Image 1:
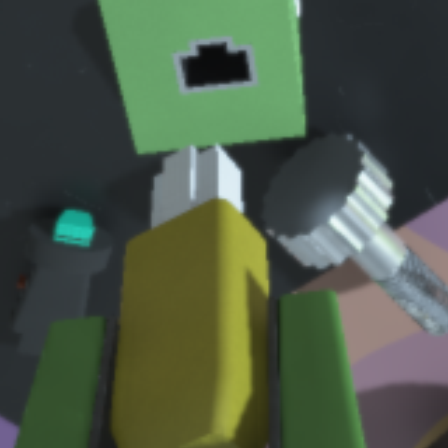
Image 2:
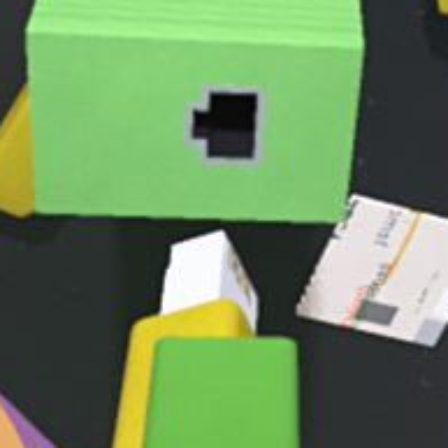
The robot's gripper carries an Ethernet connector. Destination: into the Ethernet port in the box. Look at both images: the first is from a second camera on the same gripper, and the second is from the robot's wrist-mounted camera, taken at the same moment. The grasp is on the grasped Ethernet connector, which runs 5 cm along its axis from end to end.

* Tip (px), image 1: [197, 172]
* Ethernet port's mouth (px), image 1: [215, 69]
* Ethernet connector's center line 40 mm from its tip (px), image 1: [195, 394]
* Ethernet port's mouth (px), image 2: [231, 126]
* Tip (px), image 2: [215, 270]
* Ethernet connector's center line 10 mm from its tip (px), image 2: [211, 327]
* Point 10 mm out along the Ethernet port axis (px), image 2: [229, 169]
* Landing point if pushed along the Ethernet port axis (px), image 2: [224, 136]
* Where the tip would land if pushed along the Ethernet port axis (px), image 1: [204, 66]
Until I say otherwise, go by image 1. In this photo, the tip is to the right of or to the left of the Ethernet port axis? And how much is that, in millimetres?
Left, 2.1 mm
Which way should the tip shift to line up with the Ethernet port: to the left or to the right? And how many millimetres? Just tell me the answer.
Right, 2.1 mm
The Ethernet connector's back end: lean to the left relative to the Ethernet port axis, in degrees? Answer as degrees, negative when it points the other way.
-2.2
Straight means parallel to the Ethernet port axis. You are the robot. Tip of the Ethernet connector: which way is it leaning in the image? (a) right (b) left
b
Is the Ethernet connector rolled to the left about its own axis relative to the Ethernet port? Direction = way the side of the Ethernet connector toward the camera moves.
Yes
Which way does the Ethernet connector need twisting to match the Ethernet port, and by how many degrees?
Clockwise, 23.9°
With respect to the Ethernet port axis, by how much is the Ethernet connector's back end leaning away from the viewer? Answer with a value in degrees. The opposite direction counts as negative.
-1.1
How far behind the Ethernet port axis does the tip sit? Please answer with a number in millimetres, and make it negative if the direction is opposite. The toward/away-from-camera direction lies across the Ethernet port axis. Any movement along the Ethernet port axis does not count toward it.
-0.5
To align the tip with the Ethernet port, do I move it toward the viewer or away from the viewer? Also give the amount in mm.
Away, 0.5 mm
